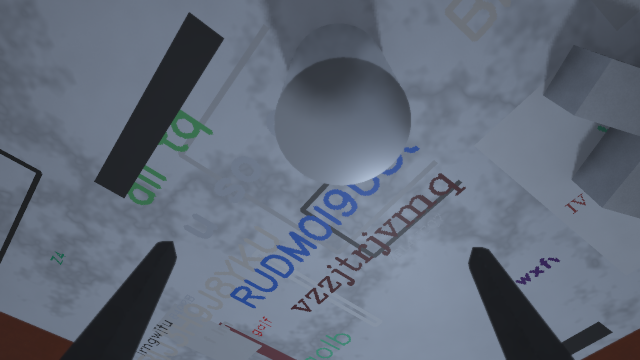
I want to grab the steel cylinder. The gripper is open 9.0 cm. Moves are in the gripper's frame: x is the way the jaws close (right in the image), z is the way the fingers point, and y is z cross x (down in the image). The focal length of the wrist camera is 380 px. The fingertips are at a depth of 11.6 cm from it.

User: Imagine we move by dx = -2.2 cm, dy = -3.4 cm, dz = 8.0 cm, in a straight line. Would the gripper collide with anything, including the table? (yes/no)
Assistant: yes
